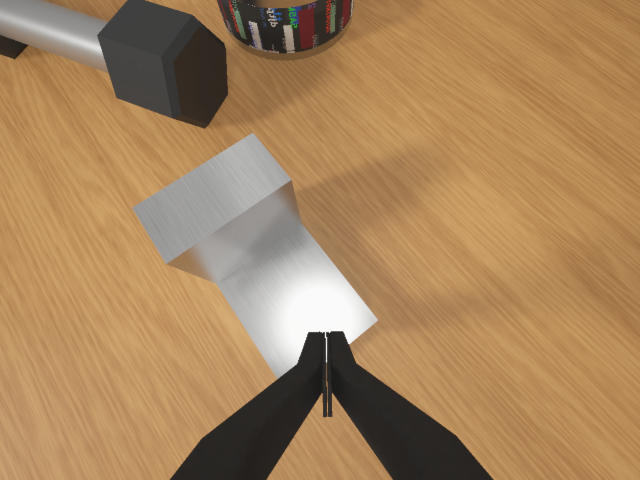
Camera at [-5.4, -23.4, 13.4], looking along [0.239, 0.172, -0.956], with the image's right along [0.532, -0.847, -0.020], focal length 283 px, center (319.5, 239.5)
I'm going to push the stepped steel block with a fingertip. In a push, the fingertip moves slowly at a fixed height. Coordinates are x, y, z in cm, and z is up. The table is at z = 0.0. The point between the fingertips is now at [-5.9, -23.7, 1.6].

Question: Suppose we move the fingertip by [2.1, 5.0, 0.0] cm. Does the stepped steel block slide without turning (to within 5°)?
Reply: Yes.

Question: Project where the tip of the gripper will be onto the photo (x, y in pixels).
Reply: [253, 236]
